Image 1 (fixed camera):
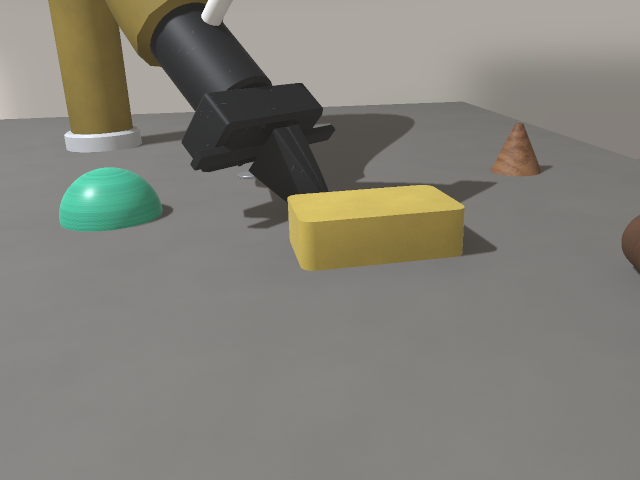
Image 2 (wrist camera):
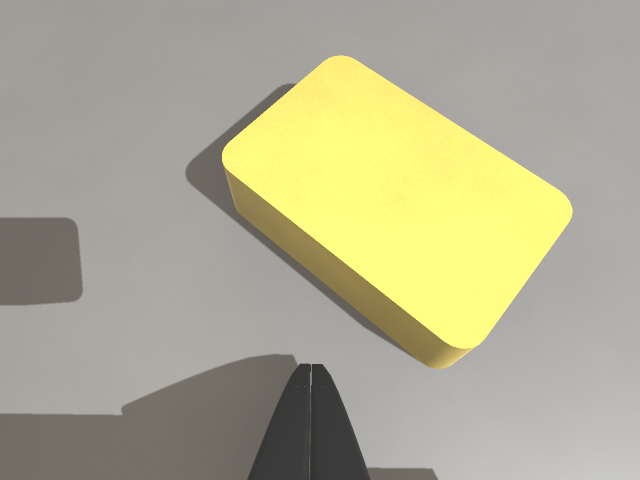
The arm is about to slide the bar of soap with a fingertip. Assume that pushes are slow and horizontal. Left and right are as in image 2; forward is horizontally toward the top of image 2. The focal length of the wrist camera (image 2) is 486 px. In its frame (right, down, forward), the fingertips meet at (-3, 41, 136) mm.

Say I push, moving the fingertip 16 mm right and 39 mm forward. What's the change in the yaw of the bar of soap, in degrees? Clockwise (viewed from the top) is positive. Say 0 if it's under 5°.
0

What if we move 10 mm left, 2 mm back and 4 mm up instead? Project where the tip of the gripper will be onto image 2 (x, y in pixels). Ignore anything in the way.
(273, 393)

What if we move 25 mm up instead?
(311, 370)

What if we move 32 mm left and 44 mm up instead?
(146, 351)

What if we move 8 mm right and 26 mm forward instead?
(337, 299)
